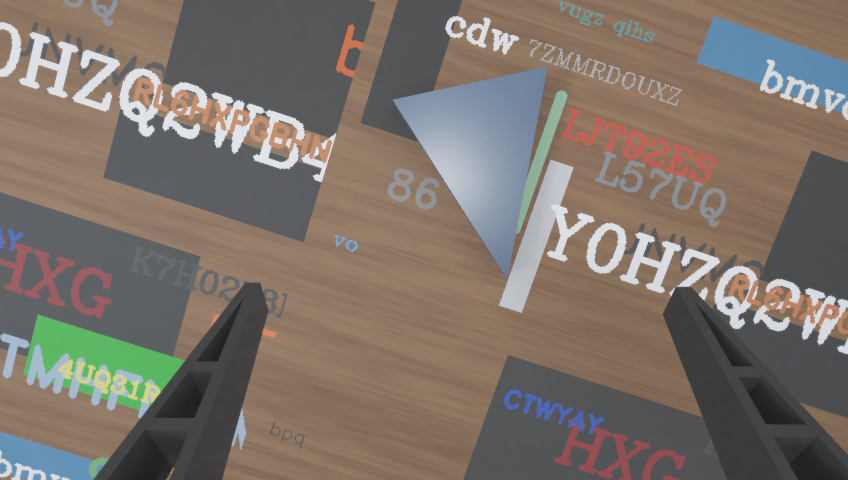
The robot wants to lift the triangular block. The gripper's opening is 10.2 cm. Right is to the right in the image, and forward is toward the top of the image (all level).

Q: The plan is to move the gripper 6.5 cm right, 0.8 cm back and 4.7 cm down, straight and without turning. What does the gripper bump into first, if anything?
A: Nothing

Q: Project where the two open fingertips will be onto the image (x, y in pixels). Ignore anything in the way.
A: (497, 290) and (793, 292)

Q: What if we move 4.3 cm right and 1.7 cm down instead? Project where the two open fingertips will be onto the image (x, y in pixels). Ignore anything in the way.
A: (432, 283) and (790, 286)

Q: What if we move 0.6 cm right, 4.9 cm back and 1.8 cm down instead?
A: (309, 444) and (653, 448)

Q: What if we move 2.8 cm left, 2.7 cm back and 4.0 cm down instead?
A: (223, 348) and (525, 351)

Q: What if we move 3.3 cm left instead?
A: (135, 296) and (539, 300)
